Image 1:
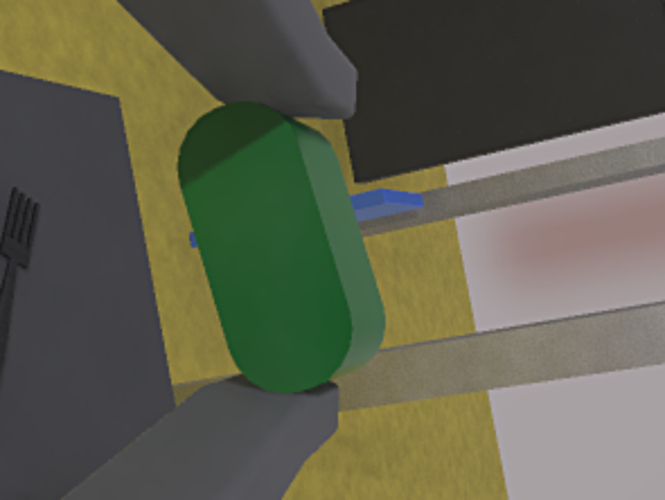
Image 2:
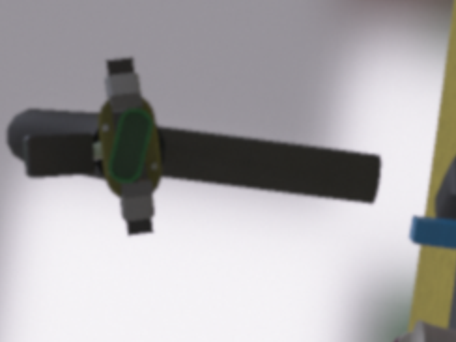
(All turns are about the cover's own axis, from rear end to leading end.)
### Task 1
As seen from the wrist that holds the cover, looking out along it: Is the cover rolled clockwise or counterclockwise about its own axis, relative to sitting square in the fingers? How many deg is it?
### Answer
21° counterclockwise
